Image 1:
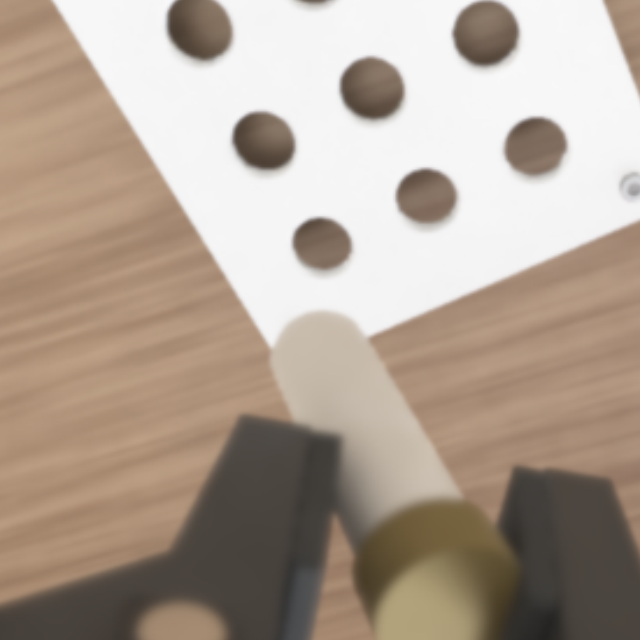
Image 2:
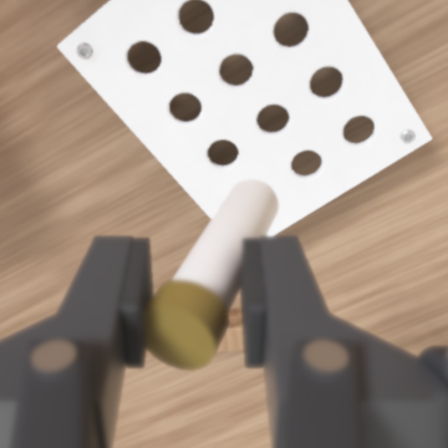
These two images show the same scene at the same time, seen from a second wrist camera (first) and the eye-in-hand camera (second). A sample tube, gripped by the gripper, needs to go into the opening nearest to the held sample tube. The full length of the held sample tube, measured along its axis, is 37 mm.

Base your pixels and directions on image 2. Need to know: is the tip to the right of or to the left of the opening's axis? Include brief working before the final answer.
Tip at [255, 199], opening at [236, 71]
Gap along the axis ≈ 76.4 mm
Pushed straight in, it lands at [240, 62]
Its miss has a component of 4.4 px to the right
Scale that way ≈ 3.56 px/mm
Offset = 4.4 / 3.56 = 1.2 mm
Answer: right
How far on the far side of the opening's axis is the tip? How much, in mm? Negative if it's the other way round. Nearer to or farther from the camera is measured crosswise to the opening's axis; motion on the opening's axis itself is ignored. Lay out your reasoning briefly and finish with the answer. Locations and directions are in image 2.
Image 2: tip at [255, 199], opening at [236, 71]
Image 1: tip at [316, 349], opening at [371, 91]
Let g be the gap along the axis, d the offset away from image 2's camera, and s the offset to the right in image 2
s ≈ 1.3 mm
In image 2 it looks 22.2 mm out along the axis: 0.32 g + 0.95 d - 0.01 s = 22.2
In image 1 it looks 23.7 mm out along the axis: 0.28 g - 0.95 d + 0.12 s = 23.7
Solving: g = 76.3 mm, d = -2.3 mm
Answer: -2.3
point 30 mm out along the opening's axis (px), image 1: [359, 158]
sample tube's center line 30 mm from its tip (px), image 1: [419, 547]
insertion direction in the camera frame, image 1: [0.00, -0.54, 0.84]
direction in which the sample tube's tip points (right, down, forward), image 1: [-0.34, -0.55, 0.76]
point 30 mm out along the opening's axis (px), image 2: [240, 112]
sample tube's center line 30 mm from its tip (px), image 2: [194, 305]
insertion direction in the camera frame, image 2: [0.00, -0.55, 0.83]
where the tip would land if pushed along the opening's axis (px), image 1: [362, 108]
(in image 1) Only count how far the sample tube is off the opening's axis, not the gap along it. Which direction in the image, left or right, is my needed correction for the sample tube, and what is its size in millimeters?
Right, 0.9 mm
